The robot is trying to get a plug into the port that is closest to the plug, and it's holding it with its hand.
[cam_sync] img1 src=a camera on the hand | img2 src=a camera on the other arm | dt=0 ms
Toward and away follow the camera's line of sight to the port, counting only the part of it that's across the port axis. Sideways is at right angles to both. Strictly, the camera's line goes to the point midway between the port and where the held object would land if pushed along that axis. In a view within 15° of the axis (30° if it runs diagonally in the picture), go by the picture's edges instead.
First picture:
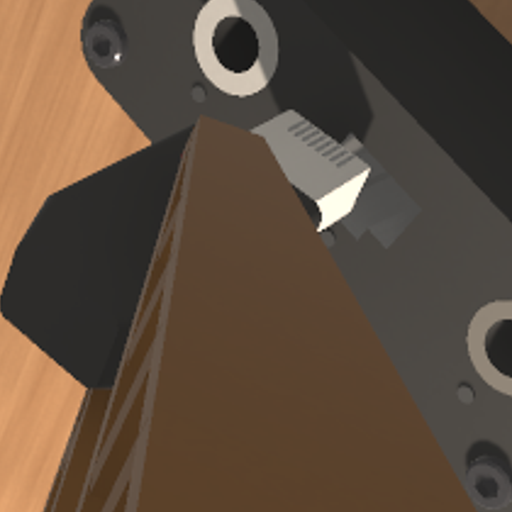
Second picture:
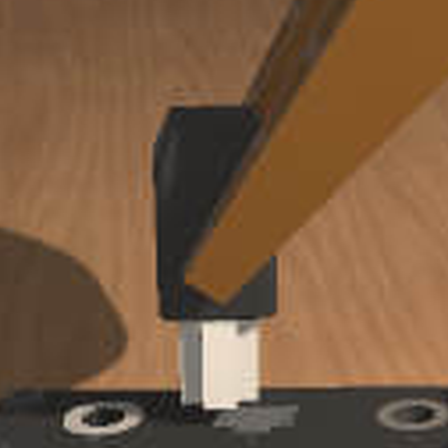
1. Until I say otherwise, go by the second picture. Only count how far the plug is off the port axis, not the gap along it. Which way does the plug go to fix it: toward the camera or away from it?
Toward the camera, 1.5 mm.

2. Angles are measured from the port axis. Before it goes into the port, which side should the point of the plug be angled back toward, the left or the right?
It should be angled back toward the right.

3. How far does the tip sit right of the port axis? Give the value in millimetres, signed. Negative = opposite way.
-5.4

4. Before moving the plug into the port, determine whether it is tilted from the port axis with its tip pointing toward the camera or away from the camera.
Away

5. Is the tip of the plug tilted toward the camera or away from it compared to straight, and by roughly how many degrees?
Away from the camera, 5°

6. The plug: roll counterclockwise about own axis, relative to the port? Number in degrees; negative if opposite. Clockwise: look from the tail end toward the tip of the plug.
11

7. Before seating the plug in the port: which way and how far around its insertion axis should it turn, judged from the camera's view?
clockwise 11°
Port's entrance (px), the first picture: (368, 190)
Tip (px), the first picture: (321, 159)
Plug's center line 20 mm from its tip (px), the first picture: (217, 221)
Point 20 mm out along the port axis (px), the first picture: (268, 236)
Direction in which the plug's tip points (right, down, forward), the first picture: [0.56, -0.30, 0.77]
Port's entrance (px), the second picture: (256, 416)
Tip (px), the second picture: (218, 392)
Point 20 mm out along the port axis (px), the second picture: (247, 292)
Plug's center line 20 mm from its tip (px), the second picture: (216, 272)
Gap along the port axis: 3.7 mm
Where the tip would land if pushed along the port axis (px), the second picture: (220, 415)
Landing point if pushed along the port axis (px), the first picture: (339, 152)

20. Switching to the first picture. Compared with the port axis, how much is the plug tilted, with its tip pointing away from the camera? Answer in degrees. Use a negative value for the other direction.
-3
